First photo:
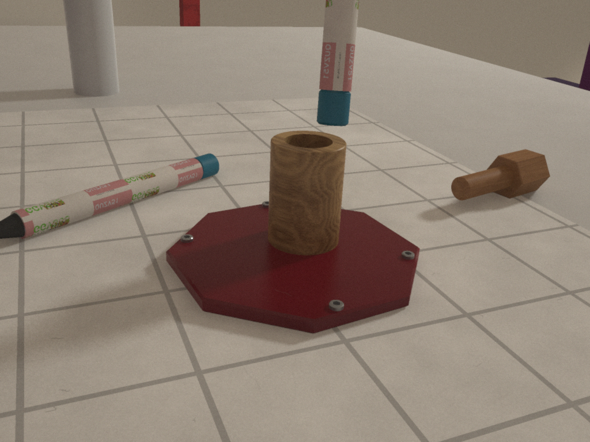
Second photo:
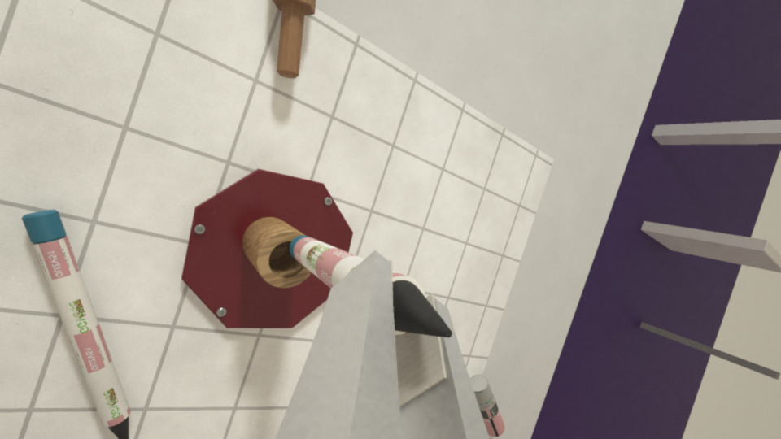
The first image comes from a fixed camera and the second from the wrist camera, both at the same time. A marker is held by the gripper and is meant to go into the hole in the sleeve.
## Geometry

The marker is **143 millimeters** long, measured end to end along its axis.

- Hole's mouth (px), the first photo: (308, 140)
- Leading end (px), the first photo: (332, 124)
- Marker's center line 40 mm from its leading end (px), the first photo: (340, 25)
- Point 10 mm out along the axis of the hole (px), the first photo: (309, 117)
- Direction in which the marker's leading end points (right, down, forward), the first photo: [-0.07, 0.97, 0.24]
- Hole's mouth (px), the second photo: (288, 259)
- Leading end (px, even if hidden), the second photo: (302, 247)
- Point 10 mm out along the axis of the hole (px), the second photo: (293, 264)
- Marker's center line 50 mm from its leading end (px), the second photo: (324, 260)
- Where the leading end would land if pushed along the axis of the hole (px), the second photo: (298, 244)
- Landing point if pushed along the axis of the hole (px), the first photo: (331, 141)
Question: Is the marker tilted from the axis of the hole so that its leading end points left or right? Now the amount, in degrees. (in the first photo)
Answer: Left, 1°
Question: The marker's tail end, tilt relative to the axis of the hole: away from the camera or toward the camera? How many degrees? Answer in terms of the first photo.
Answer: Away, 11°
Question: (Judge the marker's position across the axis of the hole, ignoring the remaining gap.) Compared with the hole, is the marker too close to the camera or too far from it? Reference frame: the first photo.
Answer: Too far
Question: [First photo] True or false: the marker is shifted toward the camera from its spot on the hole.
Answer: False
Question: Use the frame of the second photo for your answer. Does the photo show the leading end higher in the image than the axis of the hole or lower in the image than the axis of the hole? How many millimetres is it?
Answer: Higher, 8 mm
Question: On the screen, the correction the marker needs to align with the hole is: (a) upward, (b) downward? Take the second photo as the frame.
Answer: (b) downward
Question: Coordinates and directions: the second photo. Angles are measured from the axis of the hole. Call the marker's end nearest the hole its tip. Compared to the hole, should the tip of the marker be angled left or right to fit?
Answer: Left.
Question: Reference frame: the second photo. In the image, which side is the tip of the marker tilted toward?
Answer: Right
